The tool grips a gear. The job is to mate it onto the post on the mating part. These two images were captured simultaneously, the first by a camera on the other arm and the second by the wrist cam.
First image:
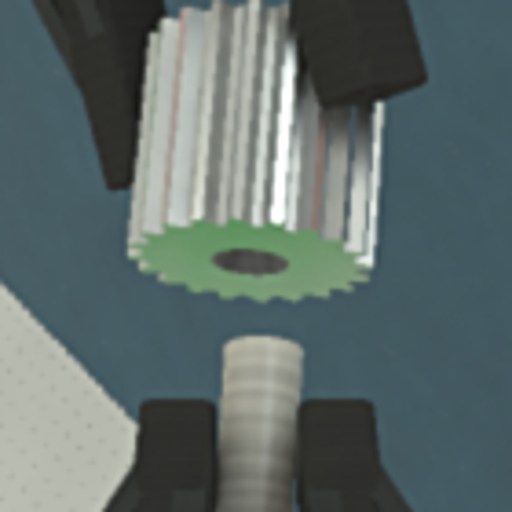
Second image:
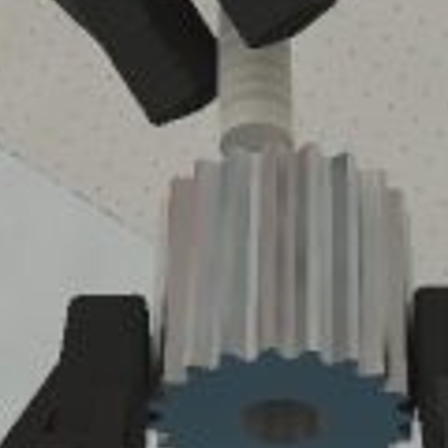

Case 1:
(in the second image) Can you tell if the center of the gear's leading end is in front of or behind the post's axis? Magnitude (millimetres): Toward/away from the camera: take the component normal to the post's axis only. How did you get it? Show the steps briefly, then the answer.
The second image: leading end at (284, 220), post at (256, 145)
The first image: leading end at (250, 262), post at (264, 349)
Let g be the gap along the axis, d the offset away from the second image's camera, and s the offset to the right in the second image
s ≈ 2.6 mm
In the second image it looks 7.6 mm out along the axis: 0.79 g + 0.62 d - 0.01 s = 7.6
In the first image it looks 8.9 mm out along the axis: 0.95 g - 0.22 d - 0.24 s = 8.9
Solving: g = 9.9 mm, d = -0.4 mm
Final answer: 0.4 mm in front
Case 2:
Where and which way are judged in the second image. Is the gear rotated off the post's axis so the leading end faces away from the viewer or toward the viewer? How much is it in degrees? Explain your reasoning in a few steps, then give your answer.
Leading end at (284, 220)
20 mm back along its center line: (281, 389)
If it were straight, that would be at (289, 391)
The difference has a component of 2.1 px toward the viewer
At about 5.41 px/mm, that's 2.1 / 5.41 = 0.4 mm
Its back end leans asin(0.4 / 20) = 1° that way, so its leading end points away from the viewer
Final answer: 1° away
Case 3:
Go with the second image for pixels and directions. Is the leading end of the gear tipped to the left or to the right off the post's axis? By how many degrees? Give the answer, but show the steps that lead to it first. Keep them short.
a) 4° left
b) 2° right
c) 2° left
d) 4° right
Leading end at (284, 220)
20 mm back along its center line: (281, 389)
If it were straight, that would be at (289, 391)
The difference has a component of 7.7 px to the left
At about 10.54 px/mm, that's 7.7 / 10.54 = 0.7 mm
Its back end leans asin(0.7 / 20) = 2° that way, so its leading end points to the right
Final answer: b
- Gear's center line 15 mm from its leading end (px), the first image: (260, 128)
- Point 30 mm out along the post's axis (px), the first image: (282, 82)
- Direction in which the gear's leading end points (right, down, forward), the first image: [-0.08, 0.96, -0.28]
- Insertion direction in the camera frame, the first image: [-0.06, 0.94, -0.32]
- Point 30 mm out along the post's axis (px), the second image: (261, 394)
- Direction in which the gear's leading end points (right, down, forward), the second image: [0.01, -0.82, 0.58]
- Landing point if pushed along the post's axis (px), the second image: (281, 142)
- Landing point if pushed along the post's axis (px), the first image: (243, 353)
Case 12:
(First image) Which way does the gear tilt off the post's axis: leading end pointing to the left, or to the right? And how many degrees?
1° left
